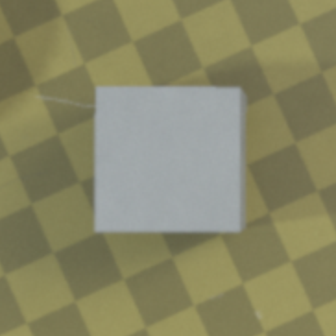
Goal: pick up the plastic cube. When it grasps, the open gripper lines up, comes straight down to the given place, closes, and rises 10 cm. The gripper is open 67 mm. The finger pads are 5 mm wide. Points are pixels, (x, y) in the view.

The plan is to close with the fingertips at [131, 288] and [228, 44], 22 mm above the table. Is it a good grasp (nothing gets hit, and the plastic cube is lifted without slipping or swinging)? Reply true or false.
true
